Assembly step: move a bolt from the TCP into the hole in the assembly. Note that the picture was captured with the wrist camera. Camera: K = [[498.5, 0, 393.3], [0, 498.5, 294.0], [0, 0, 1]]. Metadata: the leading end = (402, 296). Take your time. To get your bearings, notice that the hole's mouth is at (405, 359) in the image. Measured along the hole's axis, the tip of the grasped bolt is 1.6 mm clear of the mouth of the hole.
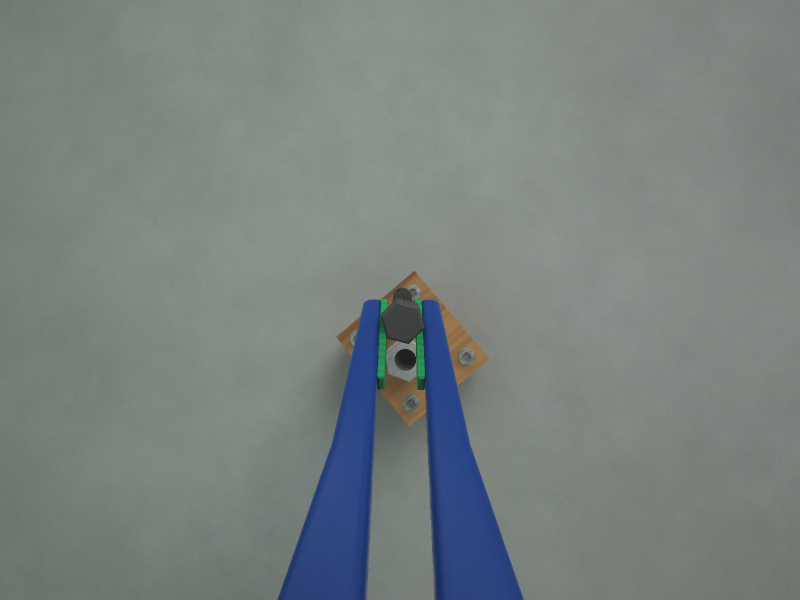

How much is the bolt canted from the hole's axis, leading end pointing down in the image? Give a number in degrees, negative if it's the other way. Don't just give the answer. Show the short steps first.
Leading end at (402, 296)
30 mm back along its center line: (402, 313)
If it were straight, that would be at (396, 288)
The difference has a component of 24.5 px down in the image
At about 3.84 px/mm, that's 24.5 / 3.84 = 6.4 mm
Its back end leans asin(6.4 / 30) = 12° that way, so its leading end points up in the image
So: -12

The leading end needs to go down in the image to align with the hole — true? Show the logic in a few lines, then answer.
Leading end at (402, 296), hole at (405, 359)
Gap along the axis ≈ 1.6 mm
Pushed straight in, it lands at (402, 296)
Its miss has a component of 63.1 px up in the image
Scale that way ≈ 3.12 px/mm
Offset = 63.1 / 3.12 = 20.2 mm
So: yes

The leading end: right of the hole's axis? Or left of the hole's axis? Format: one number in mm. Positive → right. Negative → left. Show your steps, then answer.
Leading end at (402, 296), hole at (405, 359)
Gap along the axis ≈ 1.6 mm
Pushed straight in, it lands at (402, 296)
Its miss has a component of 2.7 px left
Scale that way ≈ 3.11 px/mm
Offset = 2.7 / 3.11 = 0.9 mm
So: -0.9

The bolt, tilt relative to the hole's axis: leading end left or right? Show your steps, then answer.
Leading end at (402, 296)
30 mm back along its center line: (402, 313)
If it were straight, that would be at (396, 288)
The difference has a component of 5.9 px right
At about 3.84 px/mm, that's 5.9 / 3.84 = 1.5 mm
Its back end leans asin(1.5 / 30) = 3° that way, so its leading end points left
So: left
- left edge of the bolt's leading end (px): (393, 296)
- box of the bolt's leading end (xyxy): [393, 287, 411, 305]
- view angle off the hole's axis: 4°
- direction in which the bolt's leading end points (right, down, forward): [0.02, -0.14, 0.99]
